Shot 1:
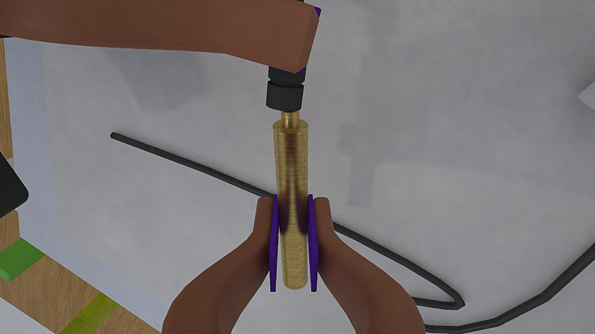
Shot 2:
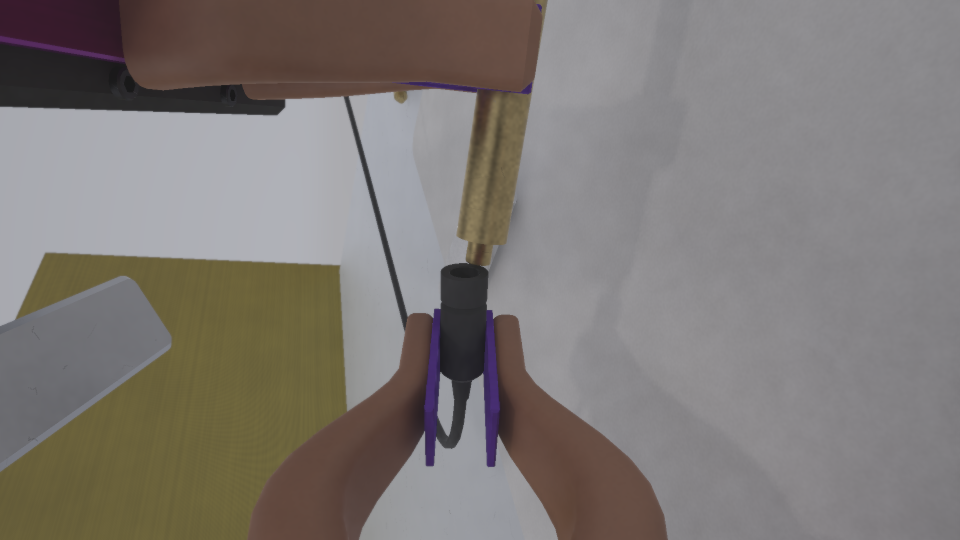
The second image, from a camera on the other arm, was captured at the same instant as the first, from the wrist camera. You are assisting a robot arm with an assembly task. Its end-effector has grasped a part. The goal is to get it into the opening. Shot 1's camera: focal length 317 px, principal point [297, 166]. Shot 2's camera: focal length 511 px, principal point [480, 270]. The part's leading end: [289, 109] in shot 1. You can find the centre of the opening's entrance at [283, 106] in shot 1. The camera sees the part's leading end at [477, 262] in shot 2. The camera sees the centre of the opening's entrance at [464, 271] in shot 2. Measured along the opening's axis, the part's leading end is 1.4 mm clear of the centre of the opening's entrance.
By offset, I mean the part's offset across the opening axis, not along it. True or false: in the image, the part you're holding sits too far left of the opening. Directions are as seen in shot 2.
False
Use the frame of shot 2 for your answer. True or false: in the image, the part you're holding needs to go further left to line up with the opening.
True
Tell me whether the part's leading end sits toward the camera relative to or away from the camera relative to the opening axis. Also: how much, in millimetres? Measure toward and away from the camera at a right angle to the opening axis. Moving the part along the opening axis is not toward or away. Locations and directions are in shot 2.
1.8 mm away
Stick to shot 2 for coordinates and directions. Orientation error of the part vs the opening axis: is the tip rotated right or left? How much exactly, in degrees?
7° left
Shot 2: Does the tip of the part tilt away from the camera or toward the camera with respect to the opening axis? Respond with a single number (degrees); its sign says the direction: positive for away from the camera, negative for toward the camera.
-8
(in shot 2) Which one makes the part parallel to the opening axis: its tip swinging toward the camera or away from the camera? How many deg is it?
8° away
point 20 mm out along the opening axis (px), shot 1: [276, 171]
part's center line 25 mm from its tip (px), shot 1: [292, 182]
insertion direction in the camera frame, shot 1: [0.12, -0.89, -0.44]
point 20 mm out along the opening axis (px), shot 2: [467, 171]
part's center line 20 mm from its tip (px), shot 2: [493, 162]
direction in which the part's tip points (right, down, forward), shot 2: [-0.15, 0.96, 0.25]
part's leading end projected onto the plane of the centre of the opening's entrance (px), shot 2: [477, 268]
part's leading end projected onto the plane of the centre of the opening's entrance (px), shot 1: [290, 104]
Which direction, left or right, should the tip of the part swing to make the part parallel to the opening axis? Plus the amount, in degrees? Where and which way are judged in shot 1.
8° right
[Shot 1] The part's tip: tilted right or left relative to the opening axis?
left
